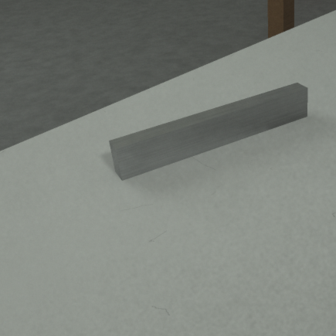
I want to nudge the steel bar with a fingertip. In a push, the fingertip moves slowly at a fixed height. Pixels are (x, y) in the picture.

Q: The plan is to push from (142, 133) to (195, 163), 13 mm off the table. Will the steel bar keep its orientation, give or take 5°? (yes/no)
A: no
